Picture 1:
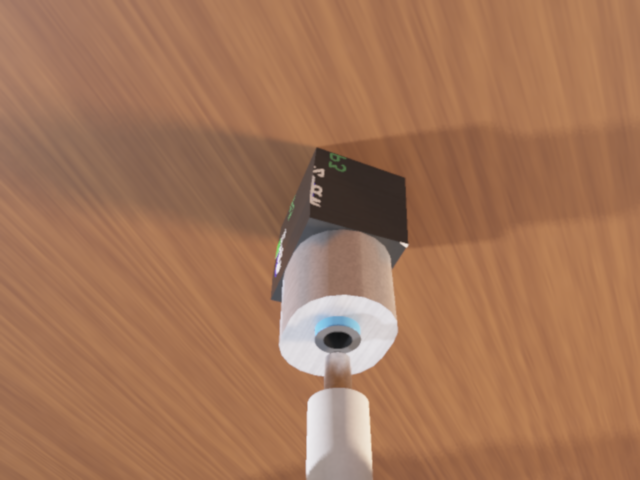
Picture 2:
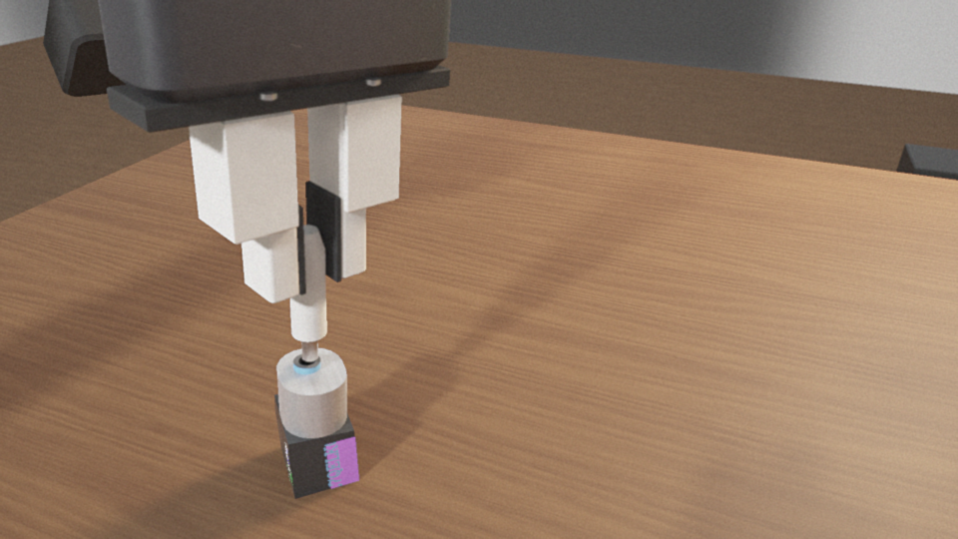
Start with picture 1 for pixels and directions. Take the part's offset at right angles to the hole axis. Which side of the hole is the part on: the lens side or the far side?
the far side
